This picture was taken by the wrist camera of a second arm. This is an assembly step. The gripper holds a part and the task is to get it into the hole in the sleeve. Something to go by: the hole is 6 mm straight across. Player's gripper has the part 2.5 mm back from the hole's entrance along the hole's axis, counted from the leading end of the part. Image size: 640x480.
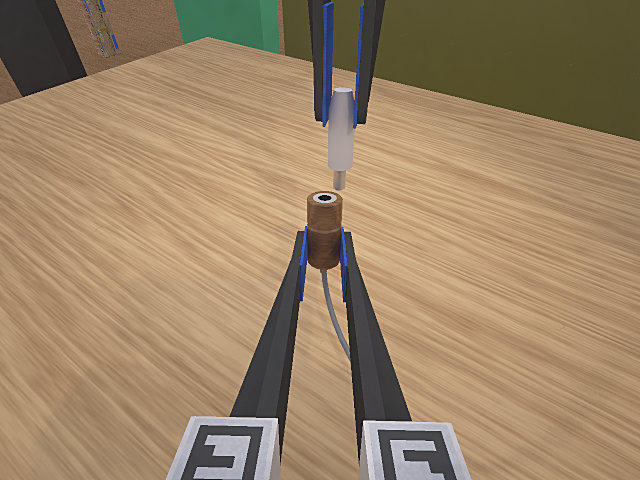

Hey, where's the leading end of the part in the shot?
(339, 188)

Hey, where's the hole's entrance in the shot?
(324, 197)

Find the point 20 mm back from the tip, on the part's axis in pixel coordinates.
(340, 145)

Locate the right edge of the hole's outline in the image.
(331, 198)

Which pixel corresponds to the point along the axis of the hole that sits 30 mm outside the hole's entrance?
(326, 128)

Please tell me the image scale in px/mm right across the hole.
2.3

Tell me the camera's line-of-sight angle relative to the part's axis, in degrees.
62

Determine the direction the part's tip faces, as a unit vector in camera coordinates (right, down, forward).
[0.00, 0.81, 0.59]

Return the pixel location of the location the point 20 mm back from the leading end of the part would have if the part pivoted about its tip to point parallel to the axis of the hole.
(340, 143)

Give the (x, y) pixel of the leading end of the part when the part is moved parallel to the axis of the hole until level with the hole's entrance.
(338, 193)

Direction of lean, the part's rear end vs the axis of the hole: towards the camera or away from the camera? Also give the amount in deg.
5 deg towards

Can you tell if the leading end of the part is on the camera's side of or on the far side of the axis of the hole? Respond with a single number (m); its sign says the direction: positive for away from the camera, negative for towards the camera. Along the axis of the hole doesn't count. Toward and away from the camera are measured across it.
+0.005

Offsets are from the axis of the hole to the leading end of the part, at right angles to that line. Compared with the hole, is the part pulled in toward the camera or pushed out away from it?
Pushed out
